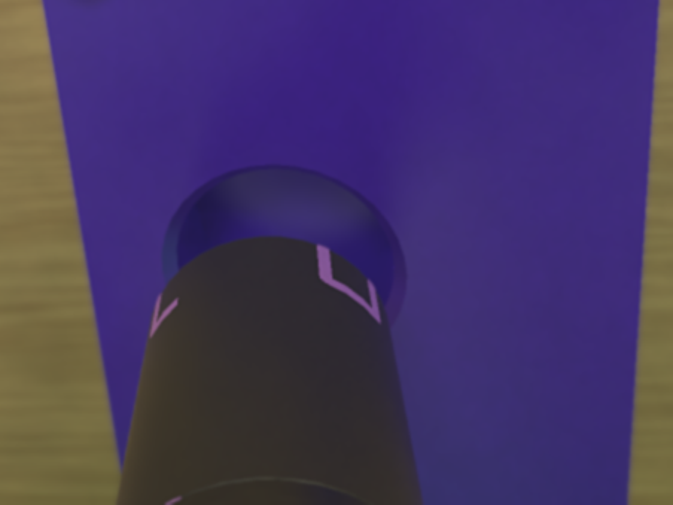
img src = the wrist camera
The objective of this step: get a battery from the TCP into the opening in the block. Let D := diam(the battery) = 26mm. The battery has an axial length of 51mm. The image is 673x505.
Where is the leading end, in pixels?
[269, 339]
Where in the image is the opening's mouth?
[282, 272]
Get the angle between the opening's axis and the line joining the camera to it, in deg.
38
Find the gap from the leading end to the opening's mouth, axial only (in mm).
12
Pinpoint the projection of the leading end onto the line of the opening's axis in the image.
[269, 340]
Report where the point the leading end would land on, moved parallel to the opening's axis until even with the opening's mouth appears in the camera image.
[282, 271]
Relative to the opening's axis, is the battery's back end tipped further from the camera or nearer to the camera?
Nearer
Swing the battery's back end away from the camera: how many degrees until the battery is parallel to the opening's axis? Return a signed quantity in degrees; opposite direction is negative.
4
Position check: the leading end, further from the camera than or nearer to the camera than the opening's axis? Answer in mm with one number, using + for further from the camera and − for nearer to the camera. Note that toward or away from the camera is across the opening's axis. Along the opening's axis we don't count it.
0
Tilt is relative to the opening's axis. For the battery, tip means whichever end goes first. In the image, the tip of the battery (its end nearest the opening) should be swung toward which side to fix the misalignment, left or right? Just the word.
right
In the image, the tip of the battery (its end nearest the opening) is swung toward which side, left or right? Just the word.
left
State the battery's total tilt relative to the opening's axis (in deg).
8
